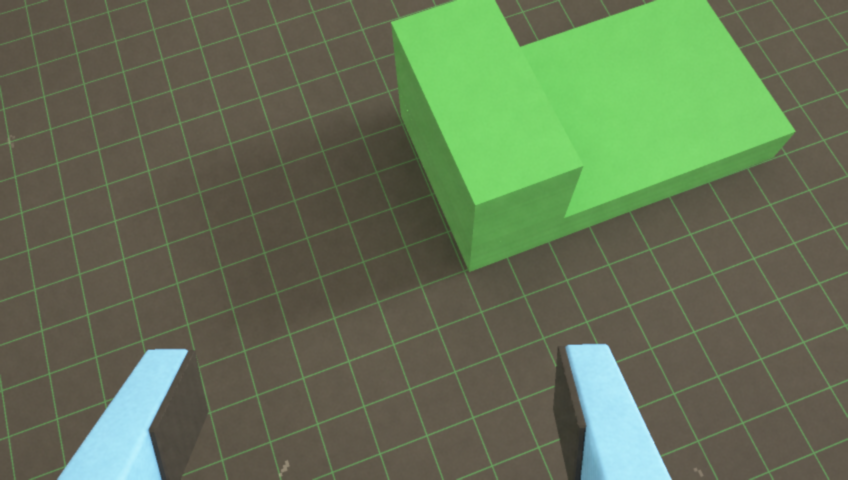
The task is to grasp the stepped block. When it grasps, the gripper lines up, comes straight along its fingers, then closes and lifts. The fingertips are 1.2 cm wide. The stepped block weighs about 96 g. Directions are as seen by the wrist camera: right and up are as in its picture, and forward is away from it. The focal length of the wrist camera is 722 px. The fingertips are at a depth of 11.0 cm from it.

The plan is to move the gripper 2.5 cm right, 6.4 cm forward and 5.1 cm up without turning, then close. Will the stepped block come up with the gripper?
Yes.

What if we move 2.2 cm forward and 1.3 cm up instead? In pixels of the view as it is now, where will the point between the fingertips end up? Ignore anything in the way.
[385, 287]

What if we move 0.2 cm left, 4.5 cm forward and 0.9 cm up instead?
[379, 297]

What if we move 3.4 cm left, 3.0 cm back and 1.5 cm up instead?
[57, 295]
